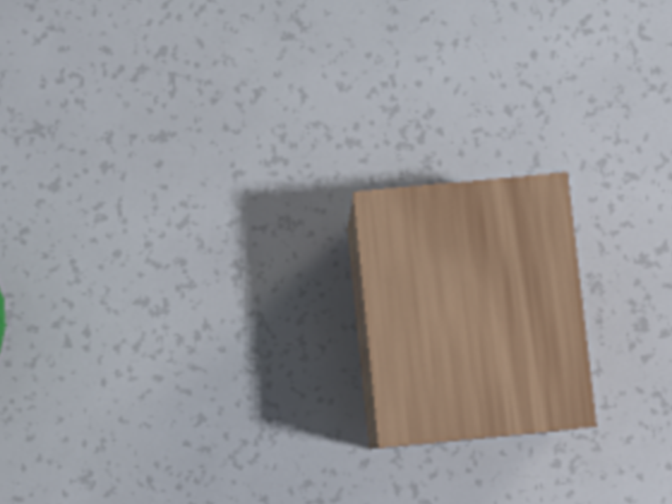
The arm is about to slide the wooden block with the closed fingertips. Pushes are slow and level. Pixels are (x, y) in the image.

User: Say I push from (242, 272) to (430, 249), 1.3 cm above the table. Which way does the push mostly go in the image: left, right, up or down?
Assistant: right

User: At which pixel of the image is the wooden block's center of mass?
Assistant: (461, 319)

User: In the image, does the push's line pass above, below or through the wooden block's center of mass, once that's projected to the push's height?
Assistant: Above it

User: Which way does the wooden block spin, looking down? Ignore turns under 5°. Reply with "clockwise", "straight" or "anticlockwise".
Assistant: clockwise
